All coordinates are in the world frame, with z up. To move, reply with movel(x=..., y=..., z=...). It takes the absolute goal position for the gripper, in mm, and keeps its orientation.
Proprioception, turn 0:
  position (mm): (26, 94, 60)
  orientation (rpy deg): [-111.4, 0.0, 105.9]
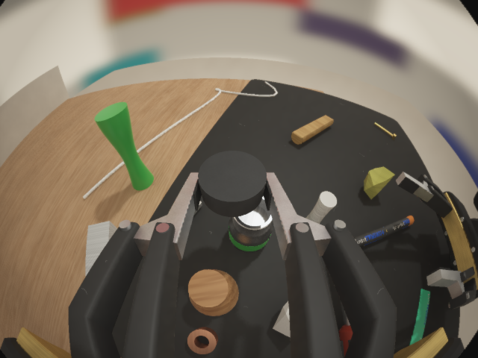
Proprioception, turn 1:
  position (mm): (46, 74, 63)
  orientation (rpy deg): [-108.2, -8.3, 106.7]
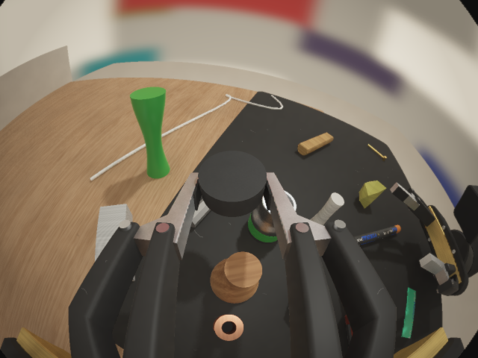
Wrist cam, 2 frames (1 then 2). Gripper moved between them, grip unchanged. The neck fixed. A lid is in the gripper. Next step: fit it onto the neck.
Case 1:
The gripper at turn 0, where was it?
(26, 94, 60)
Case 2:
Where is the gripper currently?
(46, 74, 63)
